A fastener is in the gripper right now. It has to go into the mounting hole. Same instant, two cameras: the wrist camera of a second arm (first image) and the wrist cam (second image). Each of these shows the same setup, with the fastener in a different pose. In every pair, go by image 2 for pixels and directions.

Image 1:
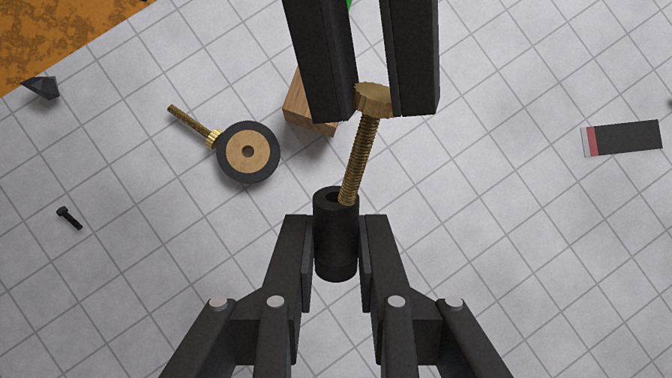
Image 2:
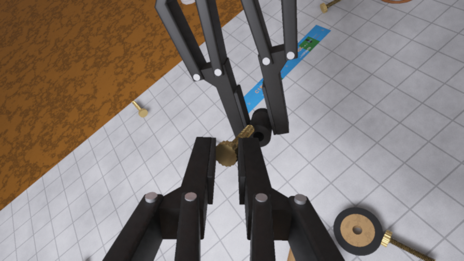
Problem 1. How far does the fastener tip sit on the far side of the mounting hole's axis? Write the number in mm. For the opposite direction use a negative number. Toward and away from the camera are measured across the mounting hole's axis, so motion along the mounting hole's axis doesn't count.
-5.9
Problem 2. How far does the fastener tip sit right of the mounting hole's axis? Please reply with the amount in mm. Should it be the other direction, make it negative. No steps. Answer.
-6.7
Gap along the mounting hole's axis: 3.4 mm

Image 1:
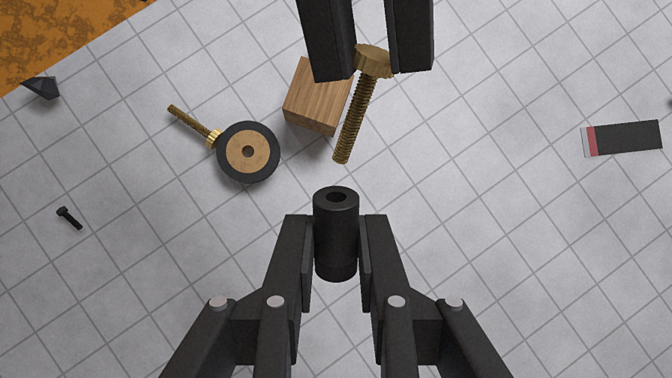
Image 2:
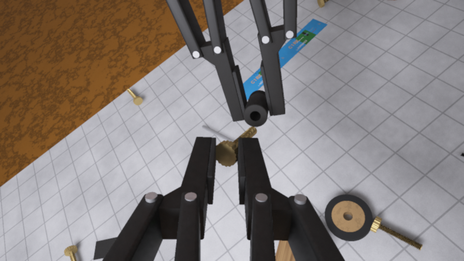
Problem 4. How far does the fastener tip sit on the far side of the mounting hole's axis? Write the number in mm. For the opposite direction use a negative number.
5.3
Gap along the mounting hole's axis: 12.0 mm

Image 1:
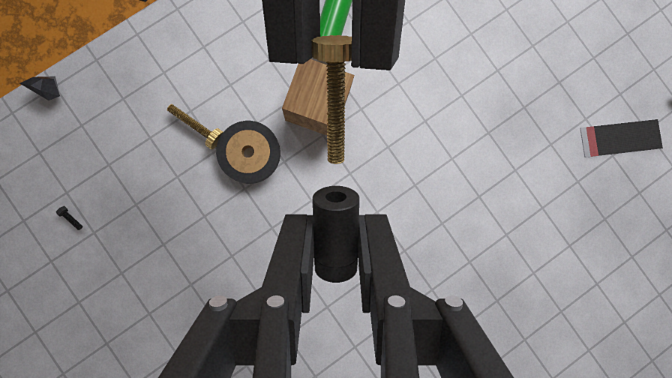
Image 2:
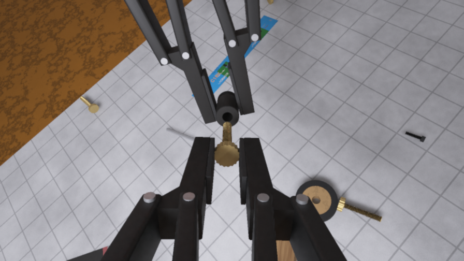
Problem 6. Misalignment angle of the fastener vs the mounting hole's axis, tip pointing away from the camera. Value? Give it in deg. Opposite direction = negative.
0
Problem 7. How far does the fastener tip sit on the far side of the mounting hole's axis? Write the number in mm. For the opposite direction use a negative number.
0.0
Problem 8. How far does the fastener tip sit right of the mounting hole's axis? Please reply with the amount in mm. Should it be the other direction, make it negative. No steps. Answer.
0.0
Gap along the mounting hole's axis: 14.4 mm

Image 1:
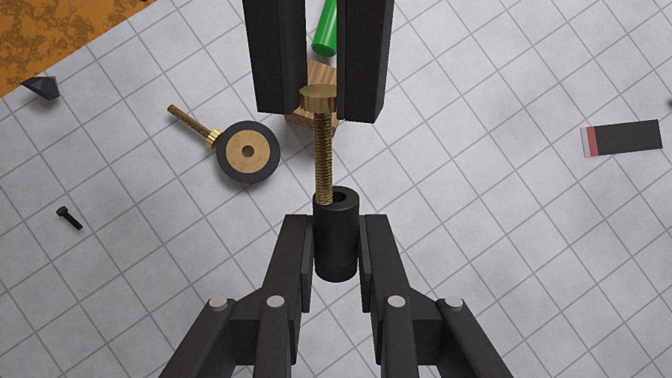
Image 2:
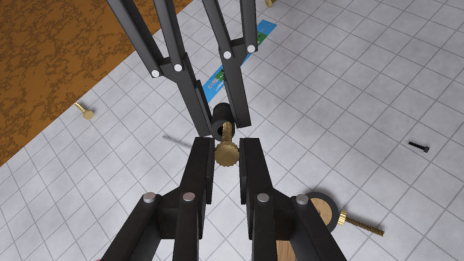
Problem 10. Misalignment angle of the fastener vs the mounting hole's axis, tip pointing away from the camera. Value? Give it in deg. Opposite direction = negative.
0
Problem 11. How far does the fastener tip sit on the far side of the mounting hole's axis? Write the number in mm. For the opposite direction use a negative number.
-4.6
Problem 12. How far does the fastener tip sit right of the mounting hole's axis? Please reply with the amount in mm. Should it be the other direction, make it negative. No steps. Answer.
3.0
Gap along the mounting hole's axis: 0.4 mm
